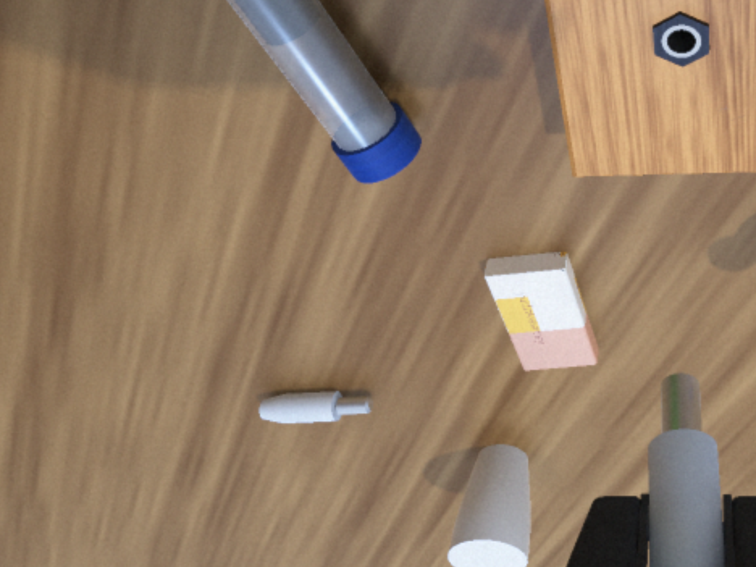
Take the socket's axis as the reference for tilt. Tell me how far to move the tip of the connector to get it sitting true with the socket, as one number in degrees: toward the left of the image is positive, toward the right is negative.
-2.3°

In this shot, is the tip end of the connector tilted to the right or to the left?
It's tilted to the left.

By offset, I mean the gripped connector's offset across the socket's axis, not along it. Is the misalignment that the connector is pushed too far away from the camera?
No

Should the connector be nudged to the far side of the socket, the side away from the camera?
Yes
